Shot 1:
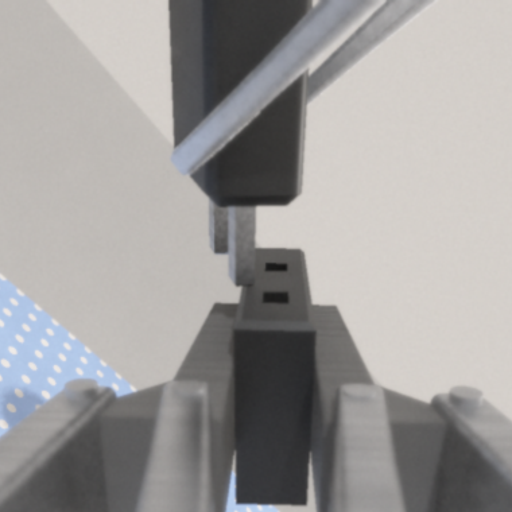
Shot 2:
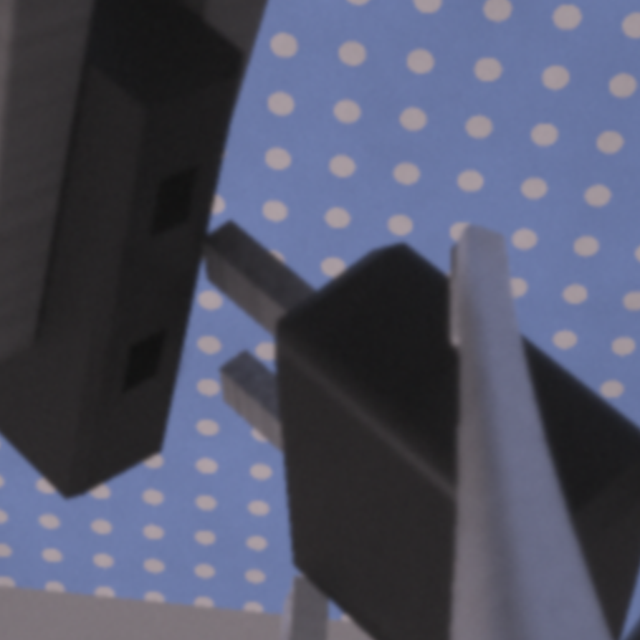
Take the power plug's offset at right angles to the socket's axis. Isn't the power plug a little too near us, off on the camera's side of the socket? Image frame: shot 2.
No
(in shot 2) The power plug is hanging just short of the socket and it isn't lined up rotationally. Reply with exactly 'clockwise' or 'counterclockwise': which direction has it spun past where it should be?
counterclockwise
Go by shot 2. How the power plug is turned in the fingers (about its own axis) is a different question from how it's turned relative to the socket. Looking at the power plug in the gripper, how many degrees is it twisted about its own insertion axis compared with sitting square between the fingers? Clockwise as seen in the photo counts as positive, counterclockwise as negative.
-27°
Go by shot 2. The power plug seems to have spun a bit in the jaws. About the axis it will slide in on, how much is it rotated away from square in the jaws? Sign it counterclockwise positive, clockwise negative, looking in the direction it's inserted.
27°
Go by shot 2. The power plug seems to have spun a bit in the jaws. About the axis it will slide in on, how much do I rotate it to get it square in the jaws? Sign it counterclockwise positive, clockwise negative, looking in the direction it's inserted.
-27°
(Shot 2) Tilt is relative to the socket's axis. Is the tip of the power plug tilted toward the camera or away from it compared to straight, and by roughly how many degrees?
Away from the camera, 3°
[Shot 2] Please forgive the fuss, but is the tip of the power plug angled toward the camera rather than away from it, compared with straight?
No
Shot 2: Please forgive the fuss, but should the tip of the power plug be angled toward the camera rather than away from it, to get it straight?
Yes
